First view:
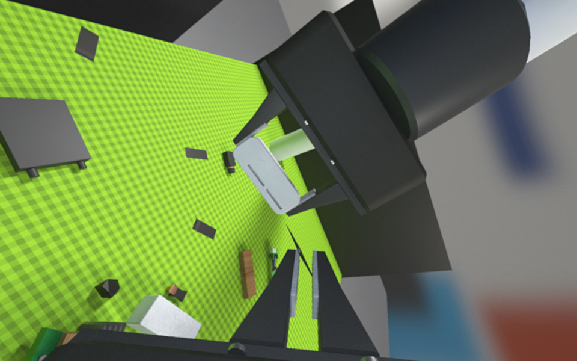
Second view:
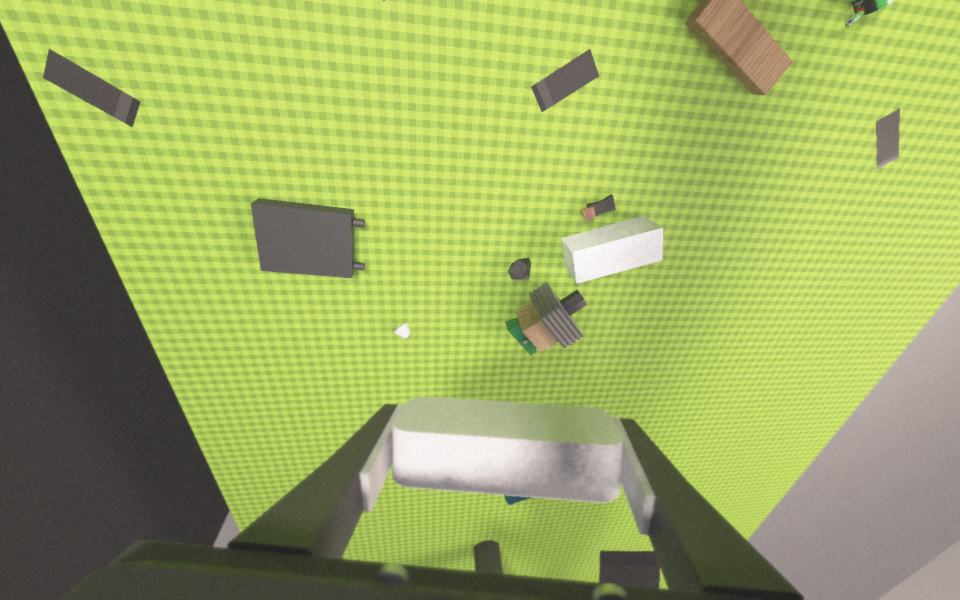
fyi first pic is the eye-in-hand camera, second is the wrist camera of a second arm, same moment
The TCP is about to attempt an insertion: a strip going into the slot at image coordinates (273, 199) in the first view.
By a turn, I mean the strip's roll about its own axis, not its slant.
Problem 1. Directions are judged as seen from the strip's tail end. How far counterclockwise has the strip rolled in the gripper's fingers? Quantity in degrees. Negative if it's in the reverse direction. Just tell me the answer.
30.5
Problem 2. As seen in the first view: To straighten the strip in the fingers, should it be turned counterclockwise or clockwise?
Clockwise
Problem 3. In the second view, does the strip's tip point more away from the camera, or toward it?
Toward
